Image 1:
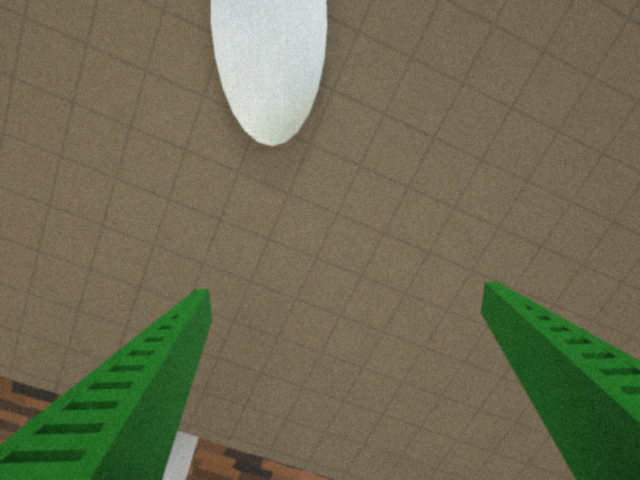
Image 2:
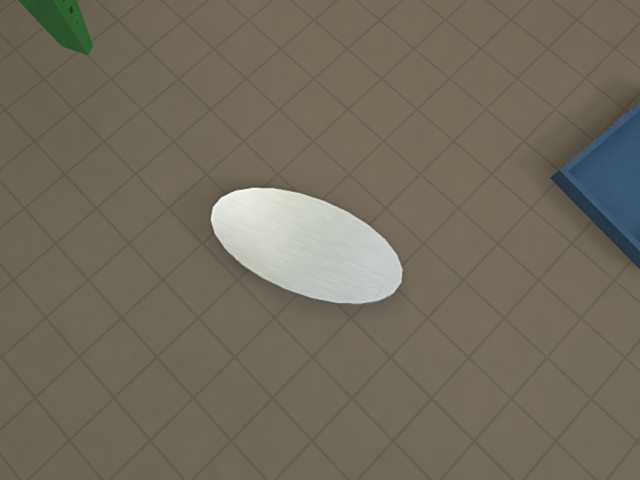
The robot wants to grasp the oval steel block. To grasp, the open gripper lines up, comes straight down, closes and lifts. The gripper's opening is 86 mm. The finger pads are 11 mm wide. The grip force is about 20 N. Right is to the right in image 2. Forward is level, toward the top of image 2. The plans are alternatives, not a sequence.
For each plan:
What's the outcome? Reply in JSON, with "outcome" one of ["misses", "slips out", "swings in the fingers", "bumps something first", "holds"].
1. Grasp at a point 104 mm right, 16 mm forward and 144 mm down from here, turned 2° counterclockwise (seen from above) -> {"outcome": "bumps something first"}
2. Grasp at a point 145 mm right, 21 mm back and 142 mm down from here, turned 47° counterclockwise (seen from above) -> {"outcome": "bumps something first"}
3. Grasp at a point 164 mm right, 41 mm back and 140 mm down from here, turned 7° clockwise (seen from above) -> {"outcome": "misses"}
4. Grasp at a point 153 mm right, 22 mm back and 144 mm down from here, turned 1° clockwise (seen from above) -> {"outcome": "slips out"}
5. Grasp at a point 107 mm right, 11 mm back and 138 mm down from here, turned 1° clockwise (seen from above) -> {"outcome": "holds"}
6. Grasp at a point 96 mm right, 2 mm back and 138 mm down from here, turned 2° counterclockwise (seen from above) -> {"outcome": "holds"}
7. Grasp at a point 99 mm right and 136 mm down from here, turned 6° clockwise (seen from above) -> {"outcome": "holds"}
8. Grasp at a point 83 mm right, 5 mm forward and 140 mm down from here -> {"outcome": "holds"}
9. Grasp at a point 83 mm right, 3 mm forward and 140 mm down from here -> {"outcome": "holds"}
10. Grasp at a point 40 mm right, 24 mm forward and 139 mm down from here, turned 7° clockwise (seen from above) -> {"outcome": "slips out"}
